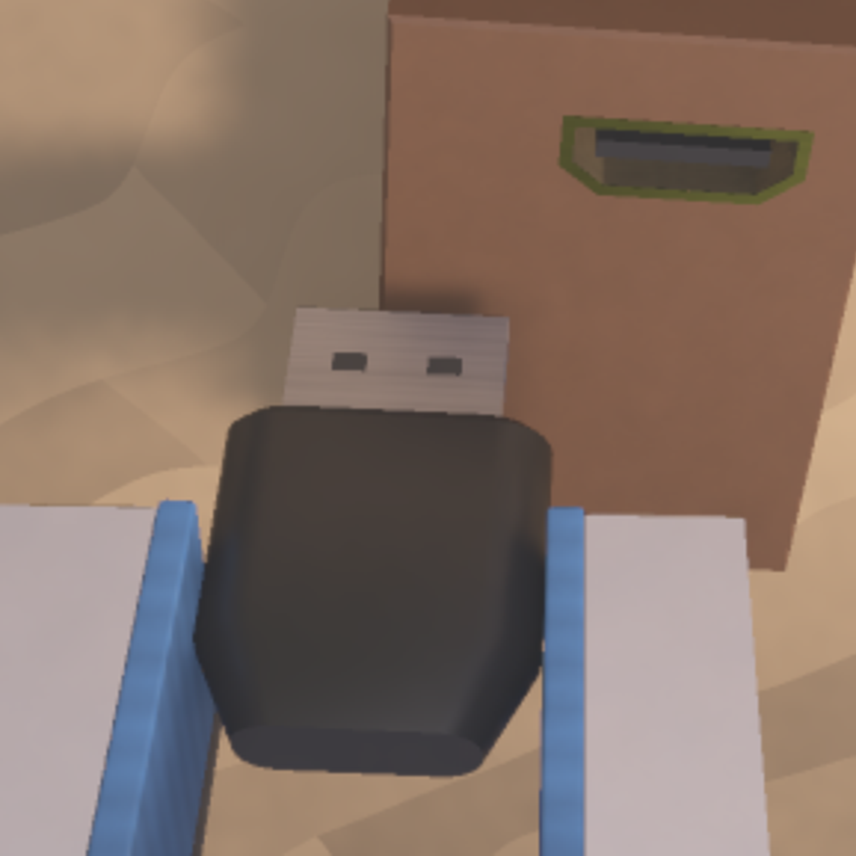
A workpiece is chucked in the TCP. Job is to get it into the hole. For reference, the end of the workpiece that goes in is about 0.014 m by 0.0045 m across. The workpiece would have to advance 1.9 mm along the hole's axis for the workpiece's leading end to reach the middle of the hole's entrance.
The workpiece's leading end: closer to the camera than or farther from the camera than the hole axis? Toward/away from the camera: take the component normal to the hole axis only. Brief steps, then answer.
Leading end at [404, 328], hole at [683, 162]
Gap along the axis ≈ 1.9 mm
Pushed straight in, it lands at [406, 308]
Its miss has a component of 152.8 px farther from the camera
Scale that way ≈ 11.23 px/mm
Offset = 152.8 / 11.23 = 13.6 mm
Final answer: Farther
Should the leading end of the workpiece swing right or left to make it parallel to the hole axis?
Left
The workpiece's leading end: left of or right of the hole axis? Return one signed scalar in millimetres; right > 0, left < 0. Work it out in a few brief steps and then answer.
Leading end at [404, 328], hole at [683, 162]
Gap along the axis ≈ 1.9 mm
Pushed straight in, it lands at [406, 308]
Its miss has a component of 273.3 px left
Scale that way ≈ 15.22 px/mm
Offset = 273.3 / 15.22 = 18.0 mm
Final answer: -18.0
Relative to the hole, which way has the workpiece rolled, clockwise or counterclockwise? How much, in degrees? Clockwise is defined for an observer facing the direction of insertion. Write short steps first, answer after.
Across its leading end, its midline runs from [300, 323] to [509, 333]
Matched to the hole, that would run from [299, 320] to [509, 336]
So it's rolled about 3° counterclockwise
Final answer: Counterclockwise, 3°
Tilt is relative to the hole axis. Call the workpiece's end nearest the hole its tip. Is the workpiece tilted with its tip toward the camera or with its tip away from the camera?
It's tilted 11° with its tip toward the camera.
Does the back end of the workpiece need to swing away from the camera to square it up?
No
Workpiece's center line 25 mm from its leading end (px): [365, 677]
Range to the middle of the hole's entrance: 13.4 cm
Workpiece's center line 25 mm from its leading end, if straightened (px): [376, 633]
